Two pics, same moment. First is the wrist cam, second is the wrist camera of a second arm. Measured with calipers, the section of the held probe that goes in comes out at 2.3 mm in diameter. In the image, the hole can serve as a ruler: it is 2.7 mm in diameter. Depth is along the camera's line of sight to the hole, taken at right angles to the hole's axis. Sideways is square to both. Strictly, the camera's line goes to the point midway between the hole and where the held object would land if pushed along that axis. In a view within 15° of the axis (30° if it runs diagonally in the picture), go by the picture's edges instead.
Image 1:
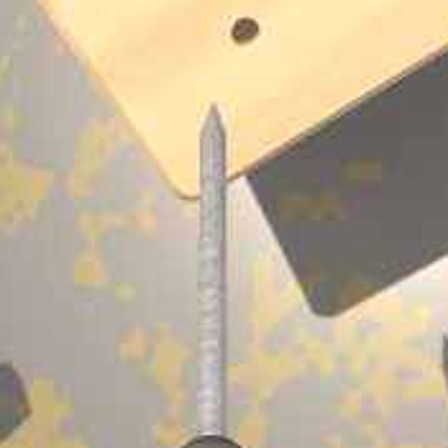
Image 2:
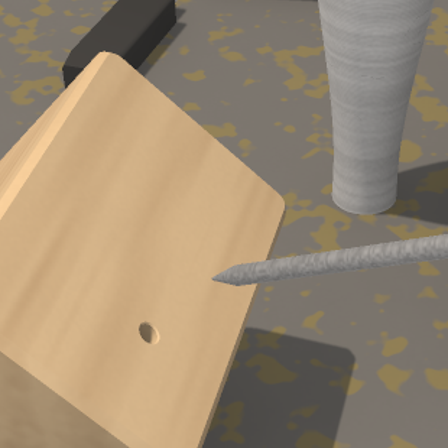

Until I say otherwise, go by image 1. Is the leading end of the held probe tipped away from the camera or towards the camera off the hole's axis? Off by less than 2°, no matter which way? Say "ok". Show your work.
Leading end at (213, 104)
30 mm back along its center line: (212, 395)
If it were straight, that would be at (215, 276)
The difference has a component of 135.3 px away from the camera
At about 11.51 px/mm, that's 135.3 / 11.51 = 11.8 mm
Its back end leans asin(11.8 / 30) = 23° that way, so its leading end points towards the camera
=> Towards
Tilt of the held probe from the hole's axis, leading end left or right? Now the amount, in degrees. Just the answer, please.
2° right
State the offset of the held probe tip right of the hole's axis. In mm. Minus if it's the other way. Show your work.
Leading end at (213, 104), hole at (246, 33)
Gap along the axis ≈ 15.5 mm
Pushed straight in, it lands at (212, 37)
Its miss has a component of 33.9 px left
Scale that way ≈ 10.42 px/mm
Offset = 33.9 / 10.42 = 3.3 mm
=> -3.3
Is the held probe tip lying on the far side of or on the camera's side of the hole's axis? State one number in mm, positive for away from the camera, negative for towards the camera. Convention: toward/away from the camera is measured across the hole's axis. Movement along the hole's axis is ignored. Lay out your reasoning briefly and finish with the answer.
Image 1: leading end at (213, 104), hole at (246, 33)
Image 2: leading end at (212, 278), hole at (149, 333)
Let g be the gap along the axis, d the offset away from image 1's camera, and s the offset to the right in image 1
s ≈ -3.3 mm
In image 1 it looks 5.4 mm out along the axis: 0.35 g + 0.94 d + 0.03 s = 5.4
In image 2 it looks 9.2 mm out along the axis: 0.73 g - 0.12 d + 0.67 s = 9.2
Solving: g = 15.6 mm, d = 0.0 mm
=> 0.0
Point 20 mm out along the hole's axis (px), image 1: (251, 122)
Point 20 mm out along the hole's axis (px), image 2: (254, 251)
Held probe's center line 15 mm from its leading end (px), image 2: (323, 263)
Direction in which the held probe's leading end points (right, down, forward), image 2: [-0.75, 0.09, 0.65]
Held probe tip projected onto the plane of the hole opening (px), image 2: (132, 341)
